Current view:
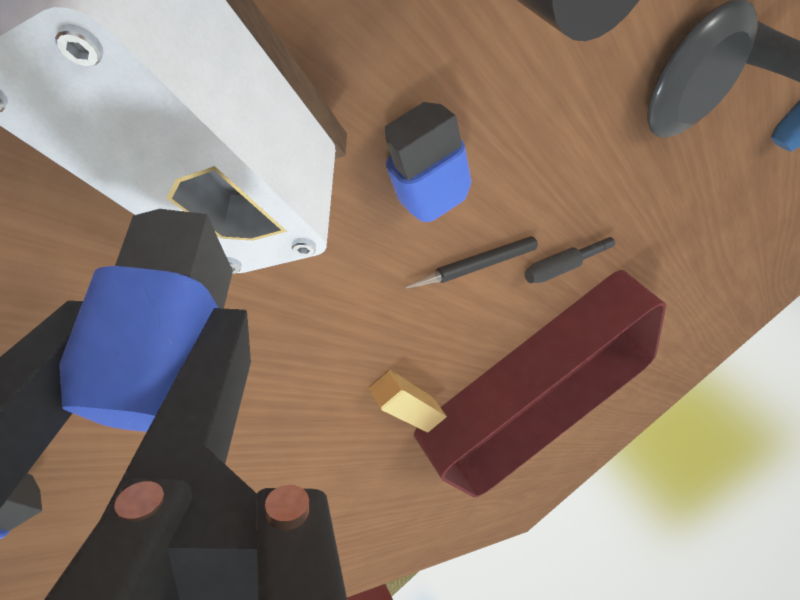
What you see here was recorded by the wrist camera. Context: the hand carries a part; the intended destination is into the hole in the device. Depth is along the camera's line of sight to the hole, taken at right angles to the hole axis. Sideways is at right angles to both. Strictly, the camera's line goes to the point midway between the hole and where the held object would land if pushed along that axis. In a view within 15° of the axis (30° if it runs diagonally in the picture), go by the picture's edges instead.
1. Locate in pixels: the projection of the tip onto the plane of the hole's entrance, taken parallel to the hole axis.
(198, 187)
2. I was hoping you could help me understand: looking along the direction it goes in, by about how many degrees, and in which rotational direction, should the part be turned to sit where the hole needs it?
29° counterclockwise
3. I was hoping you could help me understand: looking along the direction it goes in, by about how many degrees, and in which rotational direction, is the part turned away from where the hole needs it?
29° clockwise
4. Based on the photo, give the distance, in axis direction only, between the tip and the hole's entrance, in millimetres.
13.1
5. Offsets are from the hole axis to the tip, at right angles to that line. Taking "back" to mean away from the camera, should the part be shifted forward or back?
back
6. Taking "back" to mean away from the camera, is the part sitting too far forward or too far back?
too far forward
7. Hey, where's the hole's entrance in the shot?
(224, 210)
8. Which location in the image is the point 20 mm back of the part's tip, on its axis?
(156, 335)
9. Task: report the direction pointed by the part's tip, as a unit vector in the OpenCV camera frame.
[0.07, -0.91, 0.42]
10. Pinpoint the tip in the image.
(185, 240)
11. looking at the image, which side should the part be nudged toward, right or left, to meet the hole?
right
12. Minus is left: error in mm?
-6.0 mm
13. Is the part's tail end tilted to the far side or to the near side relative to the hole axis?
Far side
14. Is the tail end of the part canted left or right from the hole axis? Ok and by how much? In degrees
2° left
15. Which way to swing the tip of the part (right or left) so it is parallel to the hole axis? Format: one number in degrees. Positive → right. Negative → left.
-2
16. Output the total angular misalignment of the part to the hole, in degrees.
4
